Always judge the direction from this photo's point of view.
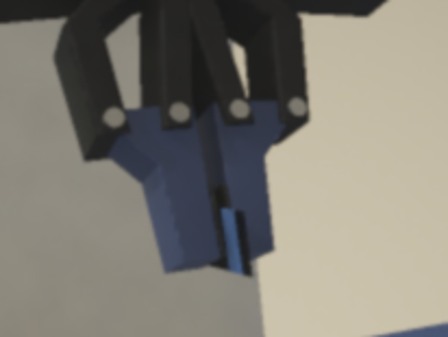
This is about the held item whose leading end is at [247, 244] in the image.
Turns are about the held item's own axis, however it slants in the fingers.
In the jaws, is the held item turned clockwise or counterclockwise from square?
Counterclockwise
